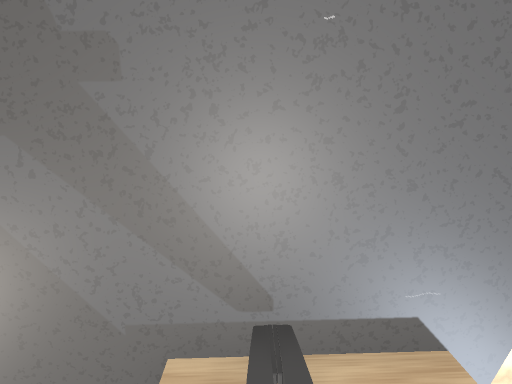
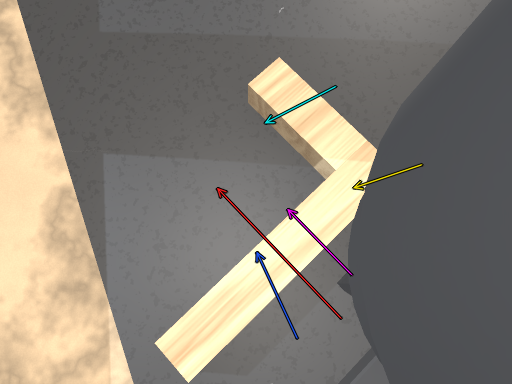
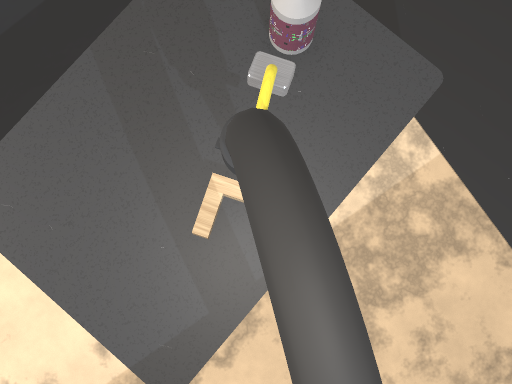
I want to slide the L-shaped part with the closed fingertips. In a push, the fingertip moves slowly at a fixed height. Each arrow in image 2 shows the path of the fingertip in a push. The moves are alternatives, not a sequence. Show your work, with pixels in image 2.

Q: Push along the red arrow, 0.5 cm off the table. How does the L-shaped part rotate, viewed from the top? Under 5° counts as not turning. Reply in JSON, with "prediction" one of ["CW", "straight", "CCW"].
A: Center of mass: [289, 210]
Path: [340, 318] to [217, 188]
Looking along the push, its line passes 1.8 cm left of the center of mass.
Pushing on the left turns it clockwise.
Answer: {"prediction": "CW"}

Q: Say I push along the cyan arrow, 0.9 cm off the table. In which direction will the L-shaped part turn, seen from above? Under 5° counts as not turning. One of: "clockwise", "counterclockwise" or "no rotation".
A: Center of mass: [289, 210]
Path: [335, 86] to [265, 122]
Looking along the push, its line passes 4.9 cm right of the center of mass.
Pushing on the right turns it counterclockwise.
Answer: counterclockwise
